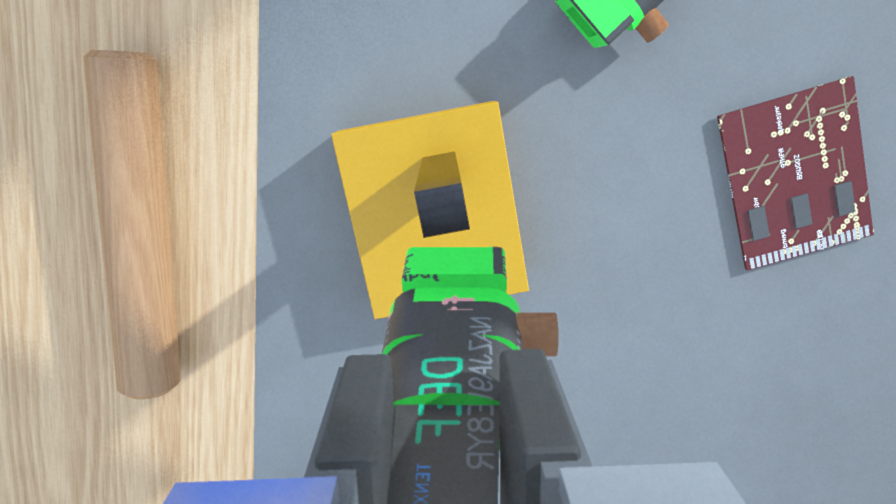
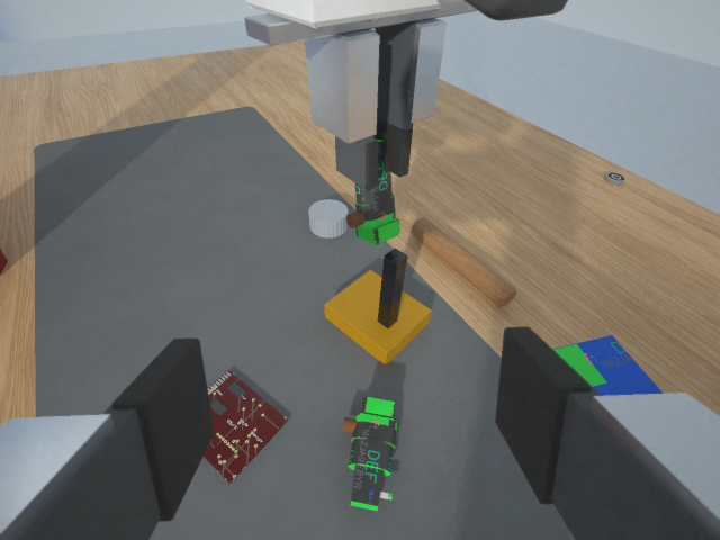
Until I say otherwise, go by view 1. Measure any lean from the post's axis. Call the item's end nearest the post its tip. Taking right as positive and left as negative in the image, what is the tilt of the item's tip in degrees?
3°
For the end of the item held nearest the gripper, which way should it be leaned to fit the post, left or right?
right
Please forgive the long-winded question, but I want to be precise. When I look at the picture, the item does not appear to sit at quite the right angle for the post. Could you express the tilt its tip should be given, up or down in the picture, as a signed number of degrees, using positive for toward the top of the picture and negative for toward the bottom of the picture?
-18°
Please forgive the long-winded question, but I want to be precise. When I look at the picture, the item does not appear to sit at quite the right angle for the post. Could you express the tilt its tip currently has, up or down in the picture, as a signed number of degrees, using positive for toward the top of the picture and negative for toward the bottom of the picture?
+18°
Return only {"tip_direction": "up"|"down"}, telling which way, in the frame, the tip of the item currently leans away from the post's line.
{"tip_direction": "up"}
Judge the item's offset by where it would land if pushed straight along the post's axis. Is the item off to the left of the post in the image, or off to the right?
It's off to the right.
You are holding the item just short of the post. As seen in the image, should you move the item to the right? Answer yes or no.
No
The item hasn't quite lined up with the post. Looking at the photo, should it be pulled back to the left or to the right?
It should be pulled back to the left.
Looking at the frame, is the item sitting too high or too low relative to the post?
Too low
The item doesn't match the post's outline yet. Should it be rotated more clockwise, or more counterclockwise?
It should be rotated more counterclockwise.
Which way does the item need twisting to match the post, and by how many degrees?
Counterclockwise, 9°
